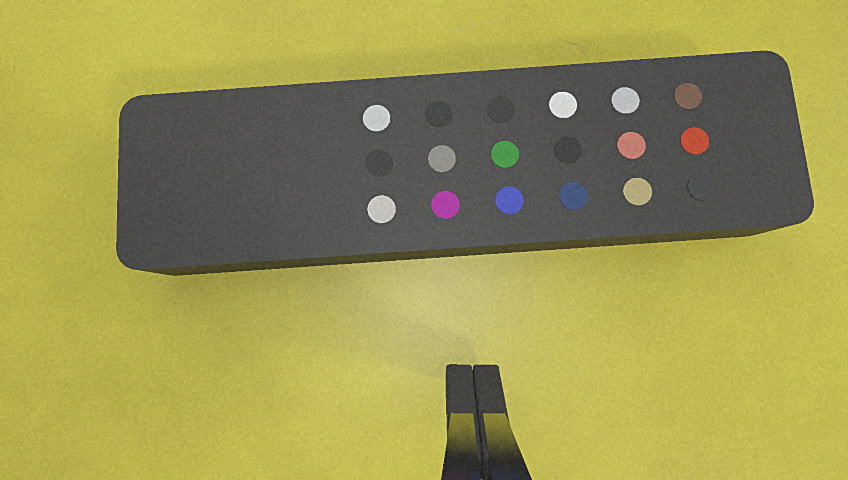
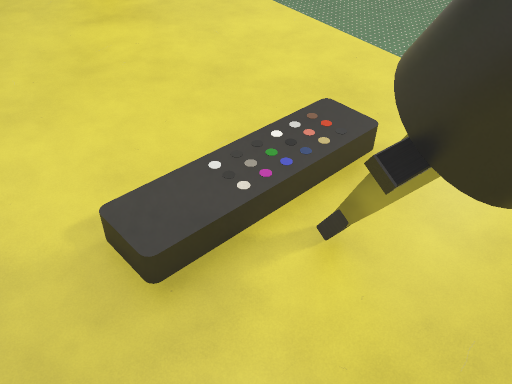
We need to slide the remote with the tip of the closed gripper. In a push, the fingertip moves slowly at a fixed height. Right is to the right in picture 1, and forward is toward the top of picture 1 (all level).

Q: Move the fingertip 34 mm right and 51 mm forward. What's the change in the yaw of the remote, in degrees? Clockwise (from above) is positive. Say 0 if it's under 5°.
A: -13

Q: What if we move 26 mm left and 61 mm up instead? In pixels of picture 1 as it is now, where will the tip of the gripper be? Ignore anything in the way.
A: (321, 425)
